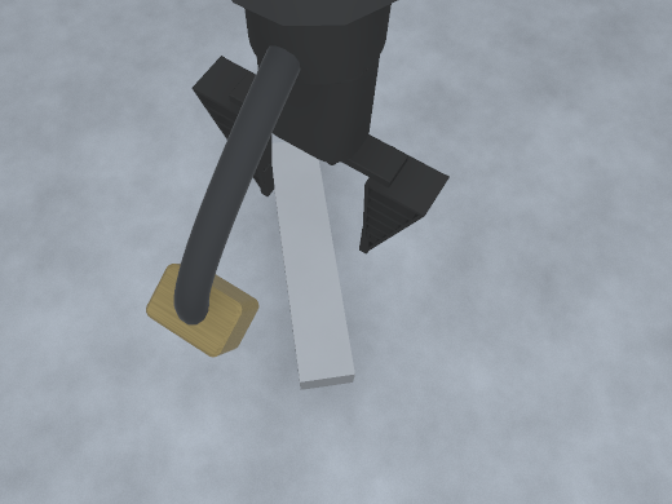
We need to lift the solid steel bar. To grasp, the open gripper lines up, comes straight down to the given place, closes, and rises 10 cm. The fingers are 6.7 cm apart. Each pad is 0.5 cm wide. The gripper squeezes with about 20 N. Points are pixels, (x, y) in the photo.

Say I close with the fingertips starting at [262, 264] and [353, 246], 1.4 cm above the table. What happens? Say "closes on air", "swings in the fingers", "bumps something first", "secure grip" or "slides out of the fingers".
secure grip
